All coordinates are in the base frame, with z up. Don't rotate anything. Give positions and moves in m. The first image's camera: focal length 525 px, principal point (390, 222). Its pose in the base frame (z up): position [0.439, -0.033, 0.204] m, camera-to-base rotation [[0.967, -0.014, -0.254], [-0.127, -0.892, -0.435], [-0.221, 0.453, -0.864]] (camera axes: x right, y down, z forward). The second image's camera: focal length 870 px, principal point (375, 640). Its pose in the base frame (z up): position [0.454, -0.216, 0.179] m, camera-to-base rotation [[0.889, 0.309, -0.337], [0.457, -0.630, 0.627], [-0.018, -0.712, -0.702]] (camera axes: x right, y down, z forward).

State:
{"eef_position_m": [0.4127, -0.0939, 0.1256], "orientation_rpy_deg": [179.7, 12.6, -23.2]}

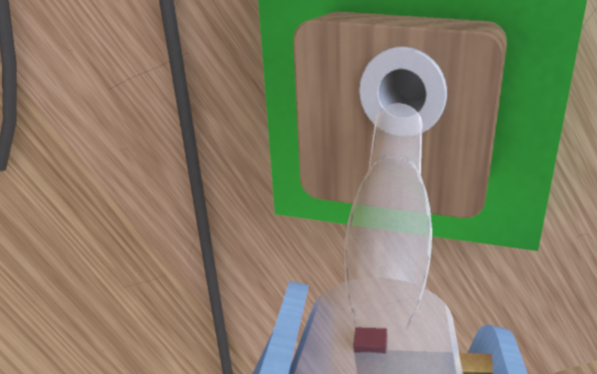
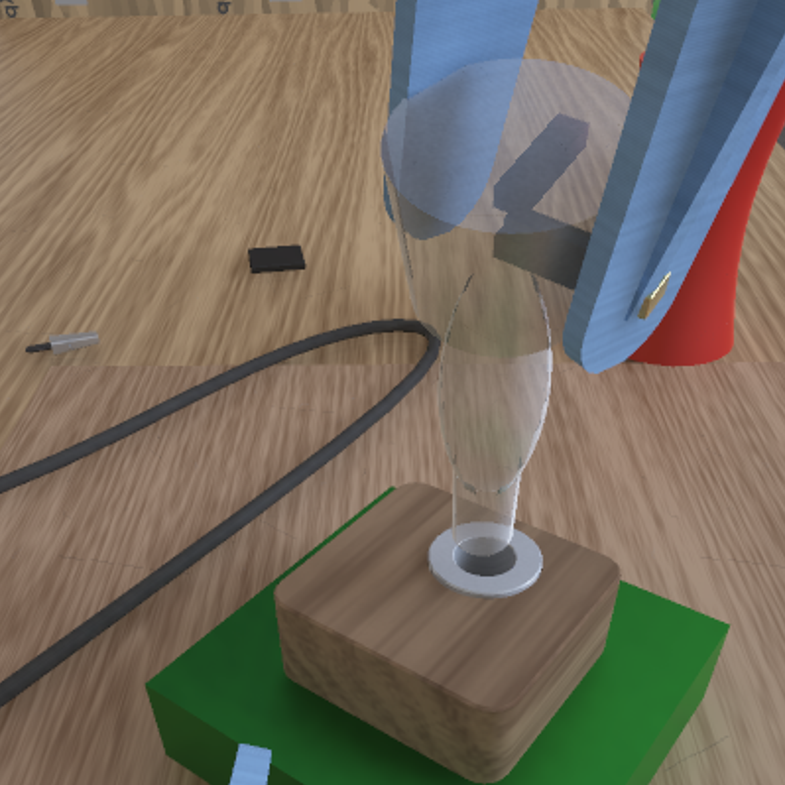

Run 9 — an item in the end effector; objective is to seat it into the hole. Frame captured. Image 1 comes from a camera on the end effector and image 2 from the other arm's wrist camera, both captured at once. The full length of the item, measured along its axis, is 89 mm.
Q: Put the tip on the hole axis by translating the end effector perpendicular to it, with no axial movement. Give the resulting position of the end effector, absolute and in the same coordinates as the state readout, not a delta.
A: [0.4120, -0.0885, 0.1256]
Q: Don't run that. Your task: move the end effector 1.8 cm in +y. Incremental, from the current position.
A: [0.0000, 0.0180, 0.0000]
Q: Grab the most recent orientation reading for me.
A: [179.7, 12.6, -23.2]
